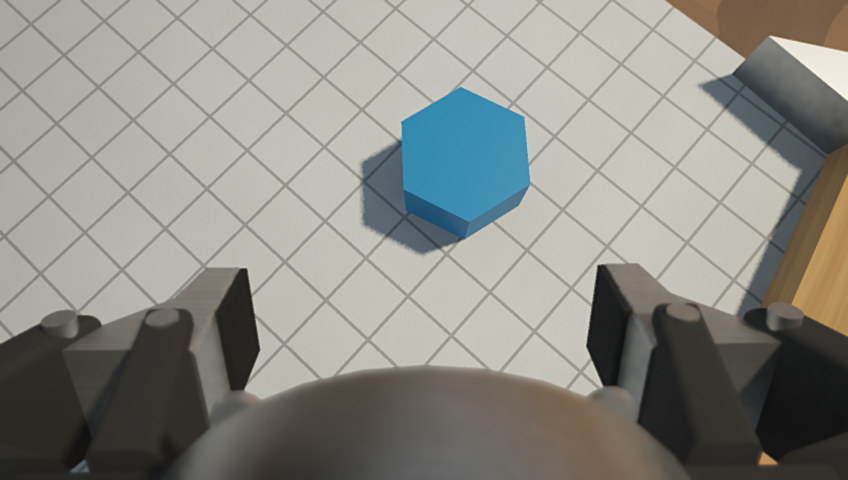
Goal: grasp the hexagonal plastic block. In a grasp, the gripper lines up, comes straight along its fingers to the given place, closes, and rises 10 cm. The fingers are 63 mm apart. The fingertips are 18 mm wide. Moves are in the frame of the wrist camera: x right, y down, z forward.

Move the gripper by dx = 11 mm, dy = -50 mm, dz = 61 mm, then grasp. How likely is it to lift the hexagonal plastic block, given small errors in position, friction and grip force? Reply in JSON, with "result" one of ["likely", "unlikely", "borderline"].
{"result": "borderline"}

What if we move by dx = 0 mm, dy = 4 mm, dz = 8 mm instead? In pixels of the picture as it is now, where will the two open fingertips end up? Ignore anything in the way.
(266, 323) and (579, 319)
